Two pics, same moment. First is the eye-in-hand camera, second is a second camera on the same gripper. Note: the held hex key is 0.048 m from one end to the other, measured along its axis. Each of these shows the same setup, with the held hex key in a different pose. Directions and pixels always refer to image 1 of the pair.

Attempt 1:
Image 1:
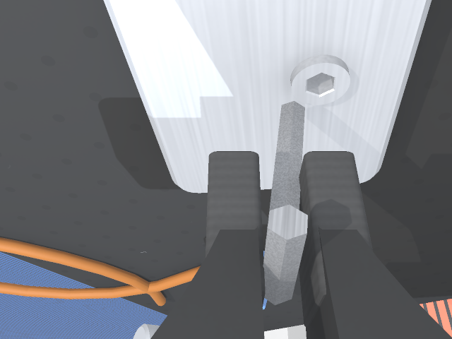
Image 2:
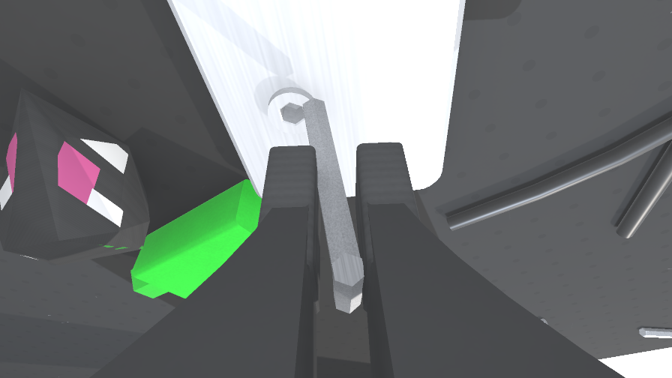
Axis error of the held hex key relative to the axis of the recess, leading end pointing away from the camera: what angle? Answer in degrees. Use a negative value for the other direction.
10.8
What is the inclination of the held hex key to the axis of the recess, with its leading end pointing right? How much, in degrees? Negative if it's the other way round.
6.3
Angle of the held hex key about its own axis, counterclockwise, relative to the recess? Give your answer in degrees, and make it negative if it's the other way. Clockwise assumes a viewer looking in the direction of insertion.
-6.0
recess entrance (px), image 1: (320, 85)
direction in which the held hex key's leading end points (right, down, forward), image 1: [0.15, -0.72, 0.68]

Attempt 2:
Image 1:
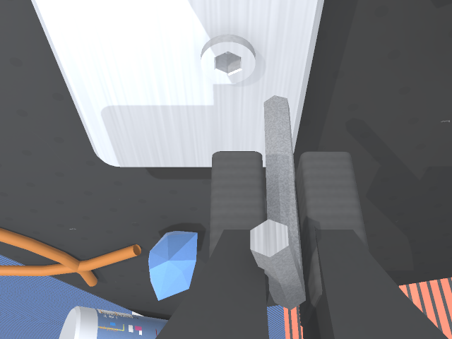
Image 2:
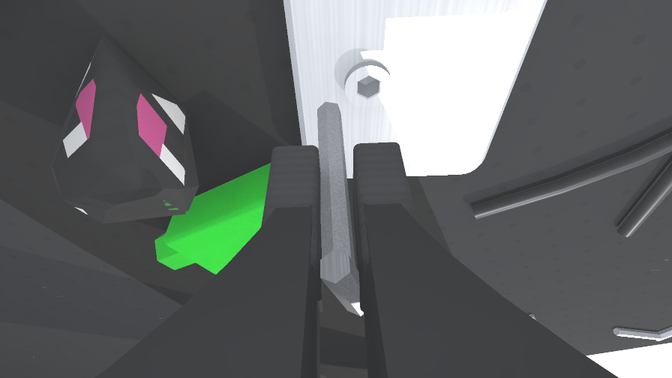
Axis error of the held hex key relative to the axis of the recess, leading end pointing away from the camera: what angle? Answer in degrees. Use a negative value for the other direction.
5.0
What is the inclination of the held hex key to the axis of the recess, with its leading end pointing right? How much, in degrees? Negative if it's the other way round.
1.3
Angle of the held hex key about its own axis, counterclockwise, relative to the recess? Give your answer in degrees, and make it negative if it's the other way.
14.9
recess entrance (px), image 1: (228, 63)
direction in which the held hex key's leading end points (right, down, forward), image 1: [0.03, -0.77, 0.63]

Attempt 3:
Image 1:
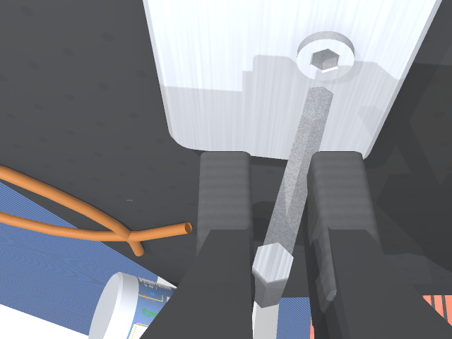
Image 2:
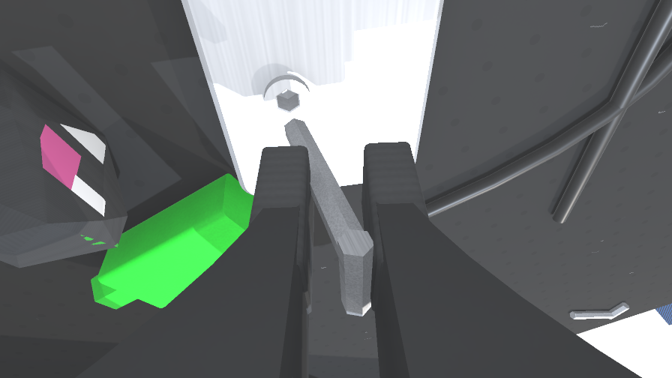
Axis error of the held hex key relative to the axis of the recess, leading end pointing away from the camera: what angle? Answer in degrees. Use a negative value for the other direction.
-2.2
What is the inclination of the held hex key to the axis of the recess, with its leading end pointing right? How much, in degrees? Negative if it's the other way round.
10.3
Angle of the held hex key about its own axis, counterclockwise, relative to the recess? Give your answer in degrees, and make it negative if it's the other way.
0.0
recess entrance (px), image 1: (325, 61)
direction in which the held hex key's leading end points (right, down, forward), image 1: [0.30, -0.84, 0.44]

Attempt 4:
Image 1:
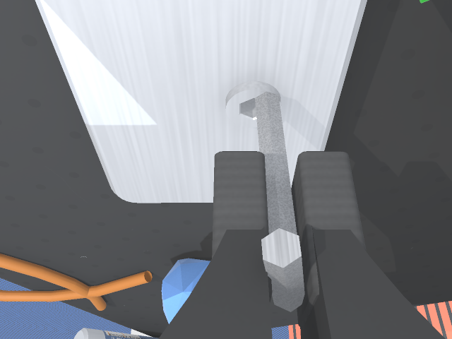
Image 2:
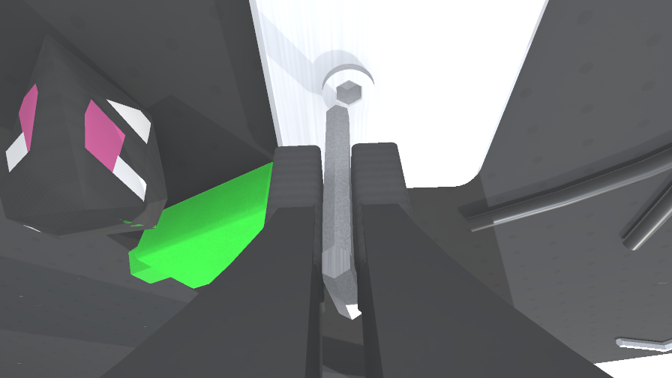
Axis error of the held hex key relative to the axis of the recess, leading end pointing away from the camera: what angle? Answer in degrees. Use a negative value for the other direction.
1.0
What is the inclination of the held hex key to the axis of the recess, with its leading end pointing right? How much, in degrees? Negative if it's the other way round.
-1.4
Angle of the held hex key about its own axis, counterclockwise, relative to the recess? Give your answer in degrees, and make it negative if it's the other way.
9.5
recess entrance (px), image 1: (253, 109)
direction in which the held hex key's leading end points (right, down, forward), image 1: [-0.03, -0.81, 0.59]
